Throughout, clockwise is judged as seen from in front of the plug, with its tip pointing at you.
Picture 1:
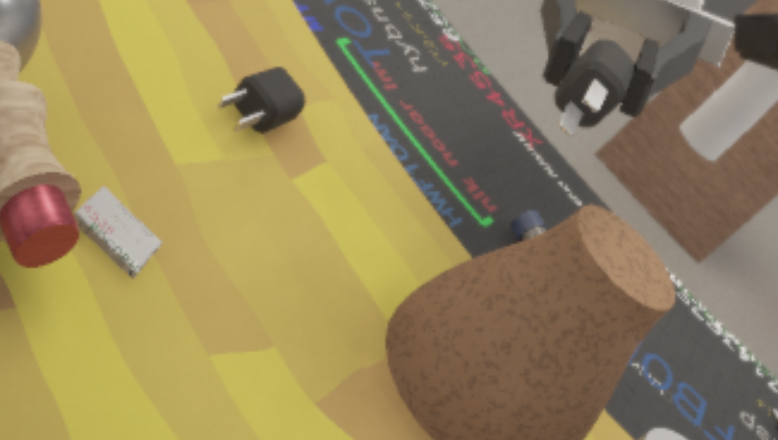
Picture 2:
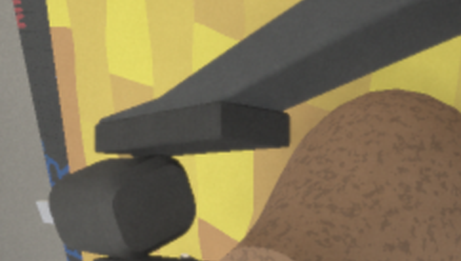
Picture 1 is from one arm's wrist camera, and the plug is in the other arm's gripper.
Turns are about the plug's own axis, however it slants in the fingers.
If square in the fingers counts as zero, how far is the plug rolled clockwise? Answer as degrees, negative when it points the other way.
+24
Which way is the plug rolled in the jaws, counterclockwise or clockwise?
Clockwise
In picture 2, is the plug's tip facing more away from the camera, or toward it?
Away
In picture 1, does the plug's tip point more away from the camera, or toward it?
Toward
